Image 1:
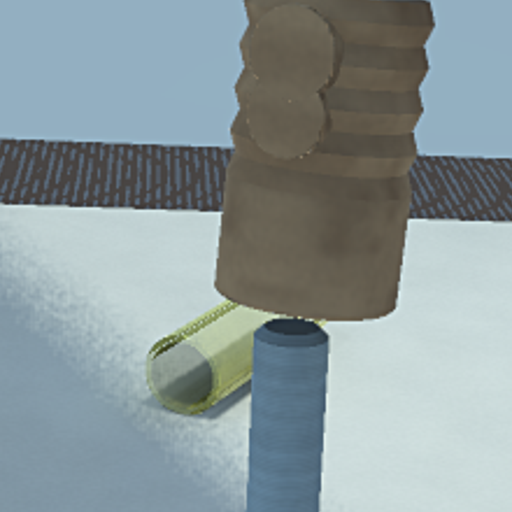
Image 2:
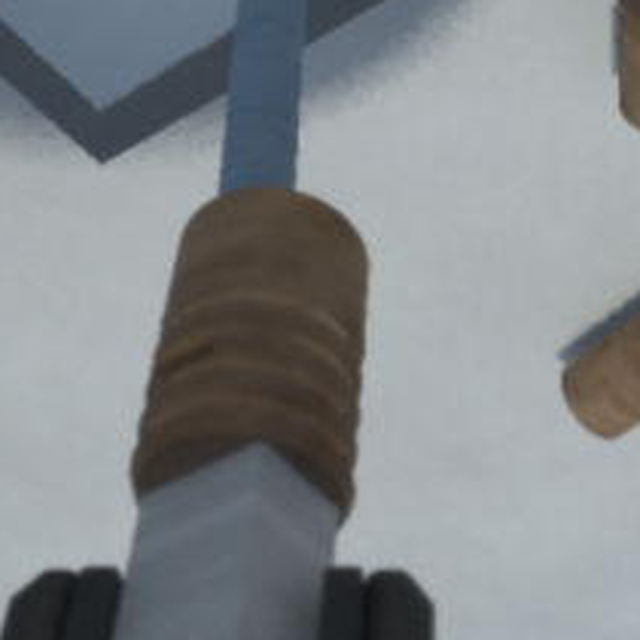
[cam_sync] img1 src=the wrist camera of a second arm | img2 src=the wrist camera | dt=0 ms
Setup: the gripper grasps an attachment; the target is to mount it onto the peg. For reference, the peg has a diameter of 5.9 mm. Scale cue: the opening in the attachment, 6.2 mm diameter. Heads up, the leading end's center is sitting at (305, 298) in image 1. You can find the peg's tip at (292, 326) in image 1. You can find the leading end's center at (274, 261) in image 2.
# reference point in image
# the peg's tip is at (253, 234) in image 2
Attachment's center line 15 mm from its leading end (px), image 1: (328, 100)
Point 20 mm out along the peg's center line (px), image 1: (305, 66)
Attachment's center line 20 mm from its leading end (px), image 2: (245, 467)
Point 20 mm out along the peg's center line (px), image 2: (236, 452)
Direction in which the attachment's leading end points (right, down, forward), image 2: [0.00, -0.75, 0.66]
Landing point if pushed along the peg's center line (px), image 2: (276, 234)
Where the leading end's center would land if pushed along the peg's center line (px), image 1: (303, 332)
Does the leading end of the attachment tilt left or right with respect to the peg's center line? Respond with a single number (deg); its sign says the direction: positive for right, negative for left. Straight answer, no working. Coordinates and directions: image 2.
3
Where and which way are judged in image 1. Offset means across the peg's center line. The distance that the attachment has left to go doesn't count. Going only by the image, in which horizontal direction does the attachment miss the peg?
Rightward
